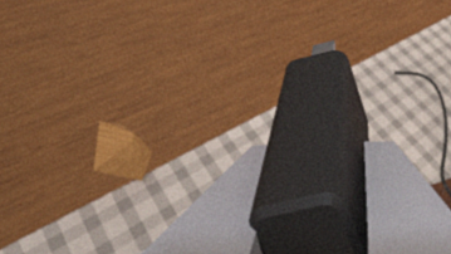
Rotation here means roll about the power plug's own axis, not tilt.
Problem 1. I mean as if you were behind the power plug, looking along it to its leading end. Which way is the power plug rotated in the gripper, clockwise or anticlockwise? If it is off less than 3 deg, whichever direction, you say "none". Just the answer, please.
Anticlockwise
